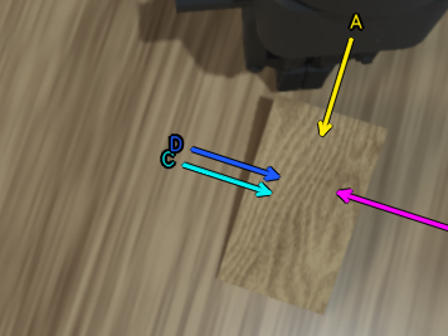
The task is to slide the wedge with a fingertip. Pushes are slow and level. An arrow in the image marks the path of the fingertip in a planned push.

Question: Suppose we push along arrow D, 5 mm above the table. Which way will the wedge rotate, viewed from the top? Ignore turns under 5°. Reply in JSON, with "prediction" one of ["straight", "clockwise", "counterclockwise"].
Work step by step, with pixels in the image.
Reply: The push goes from [192, 149] to [277, 176].
In the image, it goes mostly right.
The center of mass is at [305, 184].
The push's line passes through the center of mass.
Pushing right, through the center of mass, slides it with almost no turn.
Answer: {"prediction": "straight"}
